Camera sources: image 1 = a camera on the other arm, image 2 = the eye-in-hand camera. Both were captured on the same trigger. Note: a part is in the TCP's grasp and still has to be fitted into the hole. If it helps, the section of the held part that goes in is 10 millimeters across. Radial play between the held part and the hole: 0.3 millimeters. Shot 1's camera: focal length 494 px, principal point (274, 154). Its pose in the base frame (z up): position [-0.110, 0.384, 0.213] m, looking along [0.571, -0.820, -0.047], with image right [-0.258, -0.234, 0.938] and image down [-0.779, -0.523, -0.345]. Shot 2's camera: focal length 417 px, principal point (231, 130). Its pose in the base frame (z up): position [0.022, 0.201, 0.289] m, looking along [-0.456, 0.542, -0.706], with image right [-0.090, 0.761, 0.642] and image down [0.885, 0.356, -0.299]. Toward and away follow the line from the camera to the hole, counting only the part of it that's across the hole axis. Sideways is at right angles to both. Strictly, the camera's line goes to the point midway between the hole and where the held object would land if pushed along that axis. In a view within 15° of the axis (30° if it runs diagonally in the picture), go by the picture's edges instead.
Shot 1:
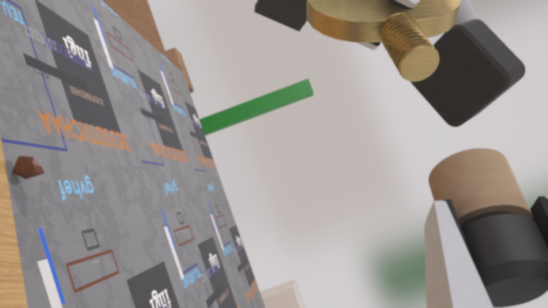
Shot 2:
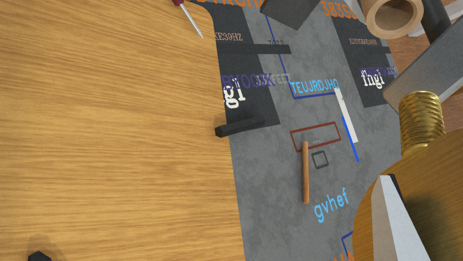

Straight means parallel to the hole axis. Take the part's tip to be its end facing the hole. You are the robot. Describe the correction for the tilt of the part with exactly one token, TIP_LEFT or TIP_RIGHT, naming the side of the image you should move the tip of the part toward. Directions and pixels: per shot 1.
TIP_LEFT
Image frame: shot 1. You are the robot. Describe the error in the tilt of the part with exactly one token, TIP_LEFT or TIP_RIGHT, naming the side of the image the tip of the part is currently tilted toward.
TIP_RIGHT
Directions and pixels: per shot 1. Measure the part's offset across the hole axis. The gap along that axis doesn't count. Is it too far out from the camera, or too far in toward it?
Too far in toward the camera, 6.3 mm.
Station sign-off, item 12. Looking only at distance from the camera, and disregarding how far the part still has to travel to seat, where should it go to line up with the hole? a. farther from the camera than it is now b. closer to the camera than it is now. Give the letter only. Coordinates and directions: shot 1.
a
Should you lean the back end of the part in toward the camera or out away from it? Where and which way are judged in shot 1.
toward
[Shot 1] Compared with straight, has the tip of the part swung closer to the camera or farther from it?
closer
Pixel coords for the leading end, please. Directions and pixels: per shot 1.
(419, 65)
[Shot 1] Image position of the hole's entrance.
(467, 173)
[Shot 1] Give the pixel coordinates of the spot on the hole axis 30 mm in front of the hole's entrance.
(431, 77)
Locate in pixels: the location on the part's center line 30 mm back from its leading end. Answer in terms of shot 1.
(383, 7)
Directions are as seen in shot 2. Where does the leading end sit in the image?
(419, 103)
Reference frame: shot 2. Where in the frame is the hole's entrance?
(394, 16)
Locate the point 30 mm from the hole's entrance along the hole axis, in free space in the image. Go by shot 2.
(418, 88)
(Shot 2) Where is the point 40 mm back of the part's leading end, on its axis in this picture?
(434, 251)
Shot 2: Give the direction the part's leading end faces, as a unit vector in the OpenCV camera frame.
[0.21, -0.75, 0.62]
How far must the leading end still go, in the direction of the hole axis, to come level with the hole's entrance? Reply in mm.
29.0 mm
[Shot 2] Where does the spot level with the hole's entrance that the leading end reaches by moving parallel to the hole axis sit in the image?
(396, 34)
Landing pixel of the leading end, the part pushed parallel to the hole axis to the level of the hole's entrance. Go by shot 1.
(453, 158)
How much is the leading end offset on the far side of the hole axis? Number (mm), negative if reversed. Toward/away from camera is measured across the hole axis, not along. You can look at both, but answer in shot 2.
+6.4
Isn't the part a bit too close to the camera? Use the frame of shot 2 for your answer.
No
